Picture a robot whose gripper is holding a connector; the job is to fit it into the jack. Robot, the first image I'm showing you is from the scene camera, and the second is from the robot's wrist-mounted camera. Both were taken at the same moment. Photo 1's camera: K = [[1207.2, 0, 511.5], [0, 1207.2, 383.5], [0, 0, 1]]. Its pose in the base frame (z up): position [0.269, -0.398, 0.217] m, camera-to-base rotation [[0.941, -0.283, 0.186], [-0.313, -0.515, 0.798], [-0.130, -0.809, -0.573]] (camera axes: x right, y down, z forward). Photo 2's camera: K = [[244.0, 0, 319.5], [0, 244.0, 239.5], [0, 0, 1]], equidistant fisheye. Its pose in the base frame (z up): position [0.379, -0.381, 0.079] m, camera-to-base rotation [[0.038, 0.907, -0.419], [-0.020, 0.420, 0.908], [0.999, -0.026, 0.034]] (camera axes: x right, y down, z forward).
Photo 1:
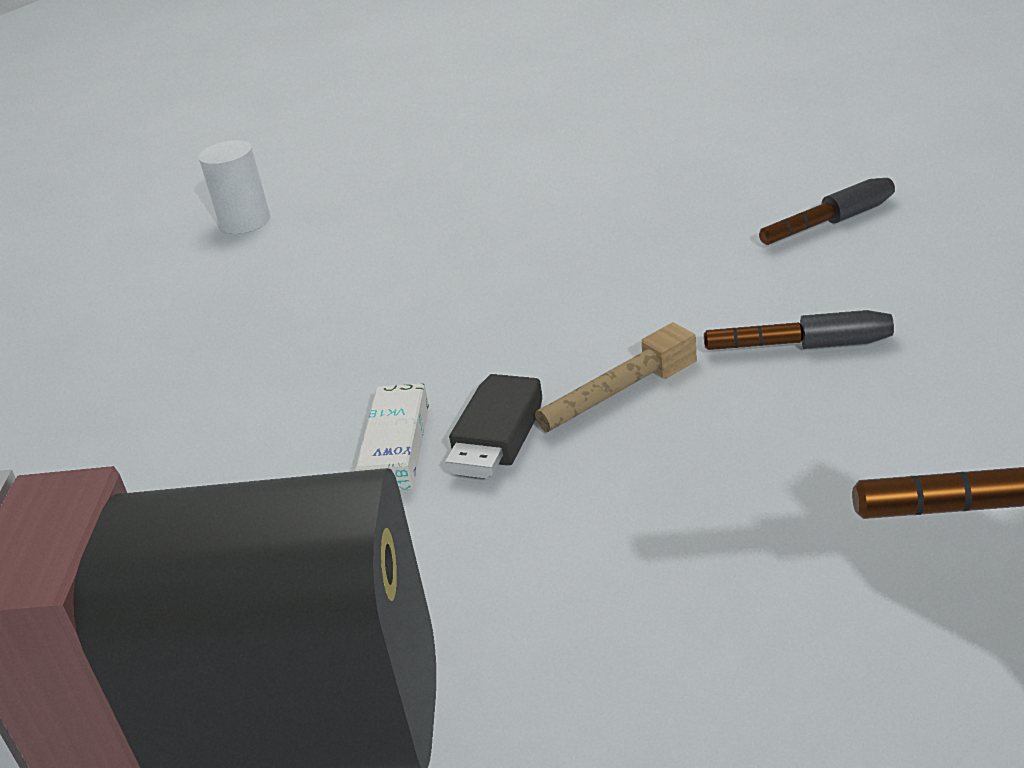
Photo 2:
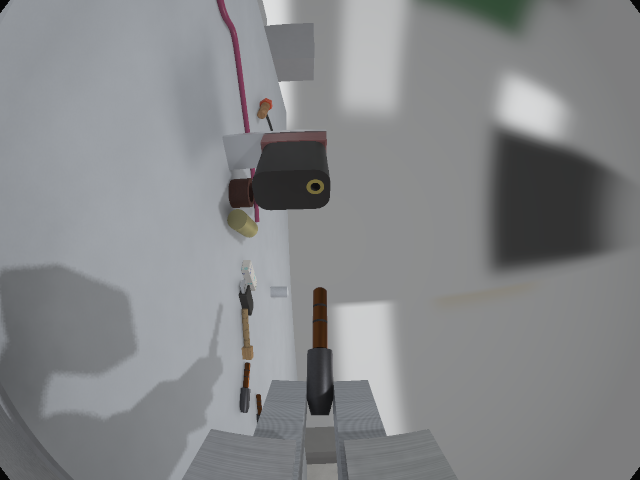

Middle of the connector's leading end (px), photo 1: [855, 499]
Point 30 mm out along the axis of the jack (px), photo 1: [571, 548]
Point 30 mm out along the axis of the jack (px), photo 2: [316, 215]

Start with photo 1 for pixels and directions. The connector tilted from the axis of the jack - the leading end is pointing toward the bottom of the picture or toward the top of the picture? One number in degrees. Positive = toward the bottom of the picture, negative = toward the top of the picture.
-1

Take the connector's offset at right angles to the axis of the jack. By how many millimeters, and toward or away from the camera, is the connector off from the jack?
4.1 mm away from the camera.
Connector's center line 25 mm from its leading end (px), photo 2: [320, 340]
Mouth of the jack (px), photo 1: [388, 564]
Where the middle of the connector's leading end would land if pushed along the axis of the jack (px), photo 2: [315, 193]
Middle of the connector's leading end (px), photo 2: [320, 289]
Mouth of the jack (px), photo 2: [315, 186]

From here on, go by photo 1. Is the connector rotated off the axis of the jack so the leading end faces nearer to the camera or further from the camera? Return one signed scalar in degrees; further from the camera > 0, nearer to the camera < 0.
-3

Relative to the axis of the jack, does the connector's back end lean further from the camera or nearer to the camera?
Further
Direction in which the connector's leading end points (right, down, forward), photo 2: [0.00, -0.74, 0.67]
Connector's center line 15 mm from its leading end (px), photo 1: [949, 492]
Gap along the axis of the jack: 7.63 cm
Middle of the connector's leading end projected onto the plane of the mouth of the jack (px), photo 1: [392, 541]

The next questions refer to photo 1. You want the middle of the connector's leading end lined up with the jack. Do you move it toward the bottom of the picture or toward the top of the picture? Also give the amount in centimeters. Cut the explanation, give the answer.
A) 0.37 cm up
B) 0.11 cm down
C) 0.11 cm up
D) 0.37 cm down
D
